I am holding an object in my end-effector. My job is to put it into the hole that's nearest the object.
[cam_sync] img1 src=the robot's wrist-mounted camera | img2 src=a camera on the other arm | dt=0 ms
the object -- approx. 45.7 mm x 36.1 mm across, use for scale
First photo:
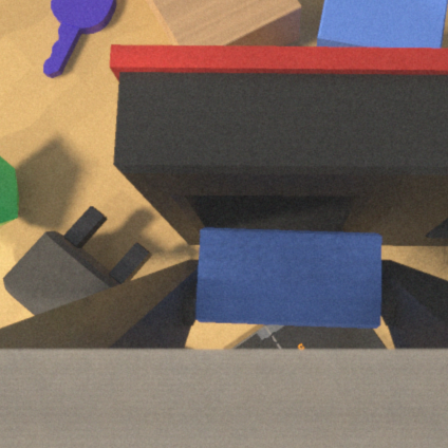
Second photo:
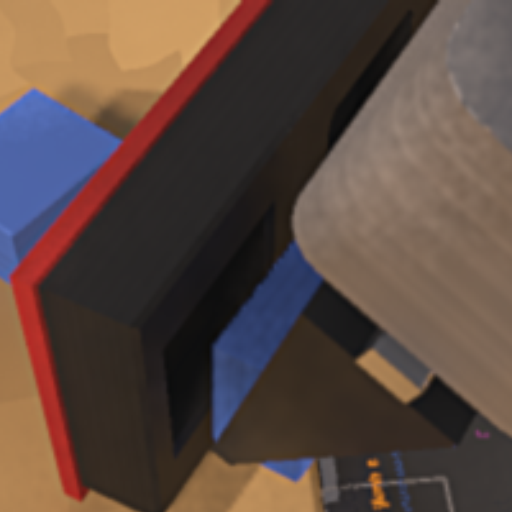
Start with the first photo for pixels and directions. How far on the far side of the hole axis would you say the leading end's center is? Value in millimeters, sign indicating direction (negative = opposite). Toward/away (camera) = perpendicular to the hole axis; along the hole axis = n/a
-0.9
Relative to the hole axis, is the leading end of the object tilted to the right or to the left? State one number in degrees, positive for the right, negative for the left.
2
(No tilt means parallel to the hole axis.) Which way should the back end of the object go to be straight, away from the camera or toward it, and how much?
Toward the camera, 3 degrees.
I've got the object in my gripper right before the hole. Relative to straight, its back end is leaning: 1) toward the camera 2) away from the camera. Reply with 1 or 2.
2
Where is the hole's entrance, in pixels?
[272, 218]
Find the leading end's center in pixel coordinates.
[290, 243]
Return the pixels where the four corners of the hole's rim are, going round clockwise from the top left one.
[180, 197], [361, 198], [342, 234], [205, 233]
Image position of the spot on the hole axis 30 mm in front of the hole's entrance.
[272, 319]
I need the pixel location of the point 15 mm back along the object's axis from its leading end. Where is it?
[289, 294]
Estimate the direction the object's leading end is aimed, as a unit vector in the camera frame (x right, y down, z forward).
[0.03, -0.99, 0.12]
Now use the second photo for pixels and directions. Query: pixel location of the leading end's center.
[262, 327]
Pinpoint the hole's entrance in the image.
[223, 333]
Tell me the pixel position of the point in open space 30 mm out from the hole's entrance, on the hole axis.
[337, 381]
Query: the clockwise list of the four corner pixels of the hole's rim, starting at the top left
[271, 210], [270, 318], [177, 449], [167, 350]
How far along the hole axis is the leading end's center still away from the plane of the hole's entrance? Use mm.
7.6 mm
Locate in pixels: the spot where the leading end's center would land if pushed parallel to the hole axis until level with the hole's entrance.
[234, 315]
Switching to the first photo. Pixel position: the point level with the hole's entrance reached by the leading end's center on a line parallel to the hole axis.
[290, 217]
